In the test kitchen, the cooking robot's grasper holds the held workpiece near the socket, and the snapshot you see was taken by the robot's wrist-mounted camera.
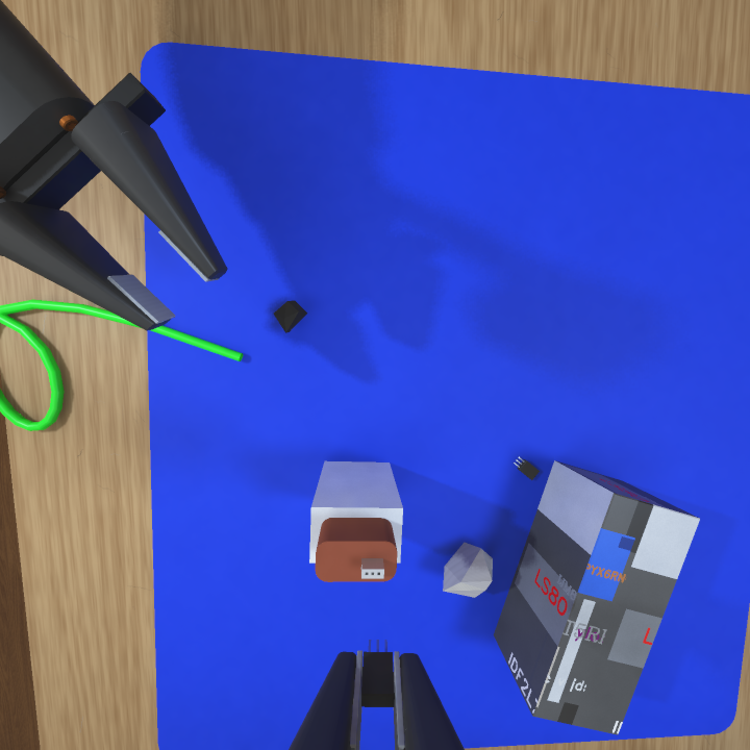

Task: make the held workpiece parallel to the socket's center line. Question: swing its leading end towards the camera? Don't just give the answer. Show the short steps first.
If it were straight, the held workpiece would be seen about 44° from end-on
It's seen about 41° from end-on
Its back end leans 44 - 41 = 3° towards the camera, so its leading end points away from the camera
So: Yes
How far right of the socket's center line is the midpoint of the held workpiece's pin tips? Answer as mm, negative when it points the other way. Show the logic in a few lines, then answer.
Leading end at [377, 640], socket at [372, 573]
Gap along the axis ≈ 30.5 mm
Pushed straight in, it lands at [372, 573]
Its miss has a component of 0.0 px right
Scale that way ≈ 2.43 px/mm
Offset = 0.0 / 2.43 = 0.0 mm
So: 0.0
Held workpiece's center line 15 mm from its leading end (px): [377, 688]
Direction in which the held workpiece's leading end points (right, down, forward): [0.00, -0.02, 1.00]
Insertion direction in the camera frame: [-0.07, -0.08, 0.99]
